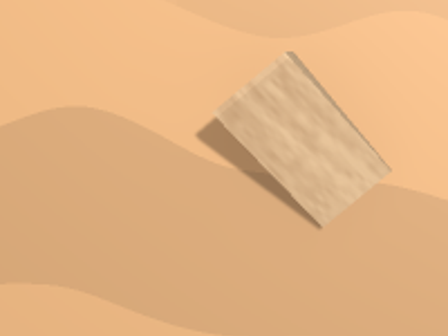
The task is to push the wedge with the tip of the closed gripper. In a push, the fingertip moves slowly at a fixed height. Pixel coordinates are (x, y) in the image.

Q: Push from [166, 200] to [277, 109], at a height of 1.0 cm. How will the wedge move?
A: It slides, and turns clockwise by about 35° (seen from above).

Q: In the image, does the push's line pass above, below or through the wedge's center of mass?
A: Above it
